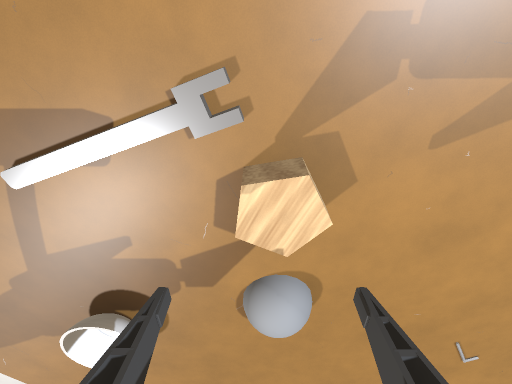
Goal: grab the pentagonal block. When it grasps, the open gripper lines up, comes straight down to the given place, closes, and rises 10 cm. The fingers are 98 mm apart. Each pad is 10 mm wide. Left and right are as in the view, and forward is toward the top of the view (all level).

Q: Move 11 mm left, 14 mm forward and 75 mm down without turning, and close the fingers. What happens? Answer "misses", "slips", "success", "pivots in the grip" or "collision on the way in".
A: collision on the way in

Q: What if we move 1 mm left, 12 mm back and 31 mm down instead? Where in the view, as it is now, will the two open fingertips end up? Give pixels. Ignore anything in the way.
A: [186, 265] and [333, 265]

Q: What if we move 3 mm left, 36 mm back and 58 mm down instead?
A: [196, 262] and [318, 262]

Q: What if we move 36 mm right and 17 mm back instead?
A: [238, 313] and [413, 313]

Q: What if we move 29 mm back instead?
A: [178, 325] and [344, 326]

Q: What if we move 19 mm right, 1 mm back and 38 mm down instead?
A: [216, 245] and [364, 245]

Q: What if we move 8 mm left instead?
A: [155, 293] and [339, 293]

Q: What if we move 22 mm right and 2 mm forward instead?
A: [210, 291] and [396, 291]

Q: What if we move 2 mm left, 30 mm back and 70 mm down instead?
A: [199, 245] and [317, 245]
